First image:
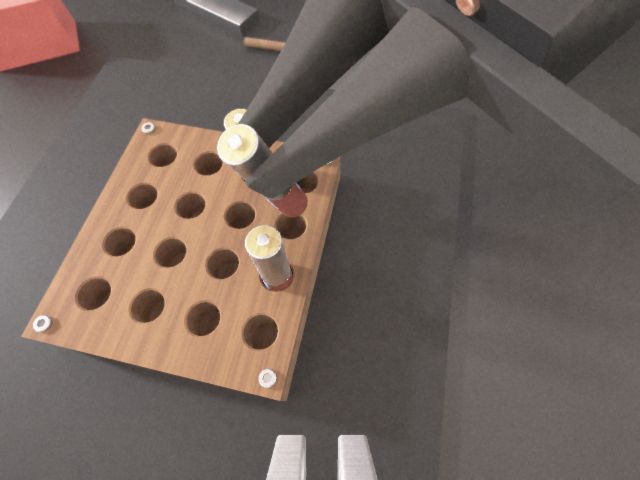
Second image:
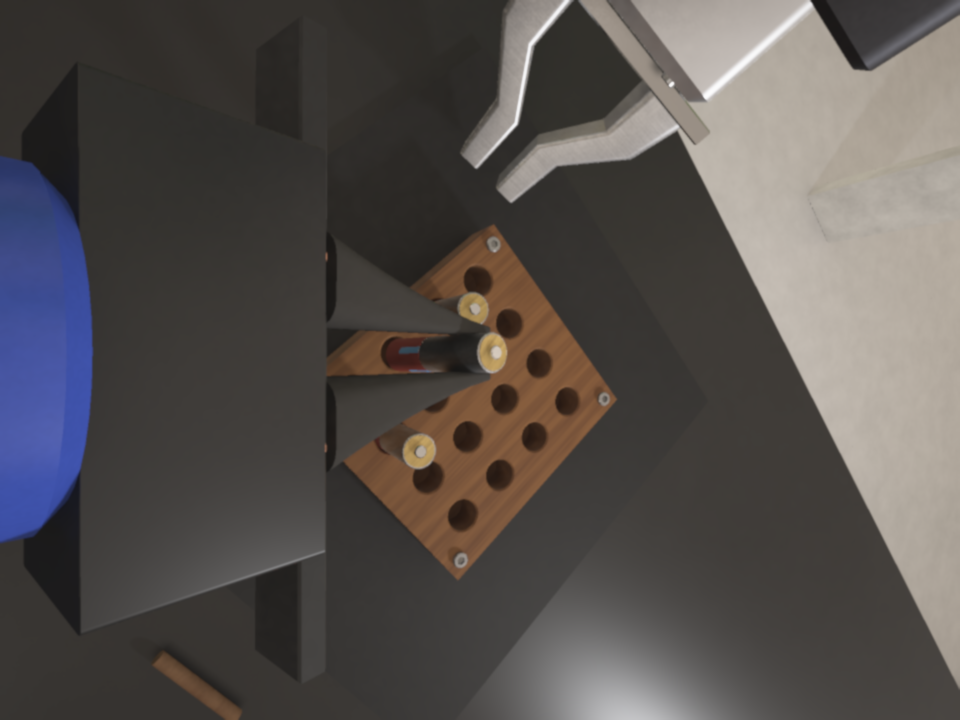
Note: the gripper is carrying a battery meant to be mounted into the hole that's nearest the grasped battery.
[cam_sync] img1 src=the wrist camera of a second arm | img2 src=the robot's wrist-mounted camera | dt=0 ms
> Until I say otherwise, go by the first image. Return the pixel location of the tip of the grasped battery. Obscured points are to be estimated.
[293, 203]
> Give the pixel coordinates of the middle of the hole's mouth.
[291, 224]
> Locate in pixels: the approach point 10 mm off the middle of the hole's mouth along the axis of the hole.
[288, 212]
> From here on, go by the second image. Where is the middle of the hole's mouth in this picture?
[397, 352]
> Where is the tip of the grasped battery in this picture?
[399, 354]
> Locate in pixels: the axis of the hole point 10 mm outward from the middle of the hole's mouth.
[406, 352]
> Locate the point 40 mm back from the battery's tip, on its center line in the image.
[483, 352]
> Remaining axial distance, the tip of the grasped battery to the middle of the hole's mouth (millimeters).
12.2 mm
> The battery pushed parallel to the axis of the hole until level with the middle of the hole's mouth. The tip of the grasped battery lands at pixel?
[389, 354]
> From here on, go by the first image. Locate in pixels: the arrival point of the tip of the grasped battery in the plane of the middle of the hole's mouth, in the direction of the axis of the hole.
[296, 219]
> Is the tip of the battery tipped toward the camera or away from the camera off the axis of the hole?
Away
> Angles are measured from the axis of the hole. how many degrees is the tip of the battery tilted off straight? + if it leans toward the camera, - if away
-8°
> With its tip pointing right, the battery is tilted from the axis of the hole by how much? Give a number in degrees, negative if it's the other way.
14
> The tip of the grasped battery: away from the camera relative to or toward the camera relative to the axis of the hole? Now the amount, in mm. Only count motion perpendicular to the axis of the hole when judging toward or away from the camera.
Away, 1.8 mm
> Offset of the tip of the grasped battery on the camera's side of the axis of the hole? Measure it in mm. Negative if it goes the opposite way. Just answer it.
-1.8
